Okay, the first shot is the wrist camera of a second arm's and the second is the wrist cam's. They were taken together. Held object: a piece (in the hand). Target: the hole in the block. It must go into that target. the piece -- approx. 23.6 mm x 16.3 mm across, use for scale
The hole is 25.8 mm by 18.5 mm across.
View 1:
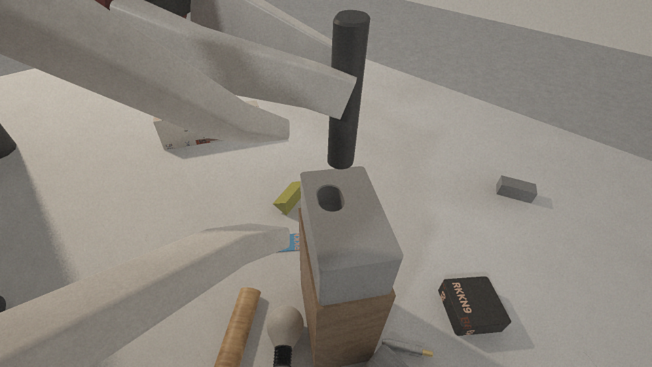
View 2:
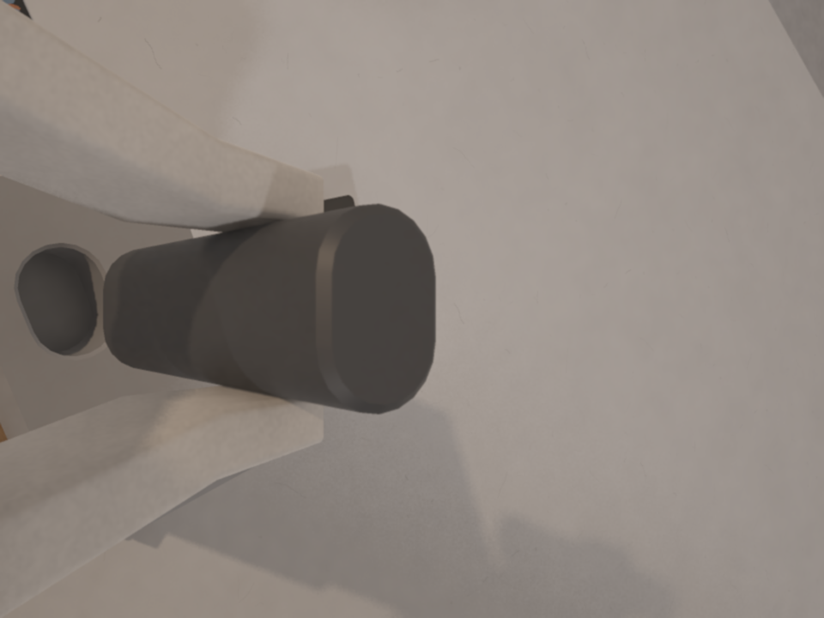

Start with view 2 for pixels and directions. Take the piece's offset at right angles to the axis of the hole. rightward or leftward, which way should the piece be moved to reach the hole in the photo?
leftward

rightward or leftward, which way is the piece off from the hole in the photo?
rightward

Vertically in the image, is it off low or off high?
Low

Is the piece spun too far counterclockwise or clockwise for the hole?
Clockwise

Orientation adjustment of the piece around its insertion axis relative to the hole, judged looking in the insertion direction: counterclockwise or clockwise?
counterclockwise
